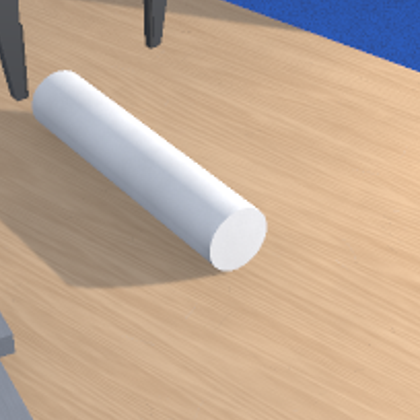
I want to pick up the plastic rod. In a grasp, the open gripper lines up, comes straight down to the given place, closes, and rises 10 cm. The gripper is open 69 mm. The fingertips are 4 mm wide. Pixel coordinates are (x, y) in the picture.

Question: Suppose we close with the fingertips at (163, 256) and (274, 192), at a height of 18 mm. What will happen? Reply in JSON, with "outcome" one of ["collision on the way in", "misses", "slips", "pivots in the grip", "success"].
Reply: {"outcome": "success"}
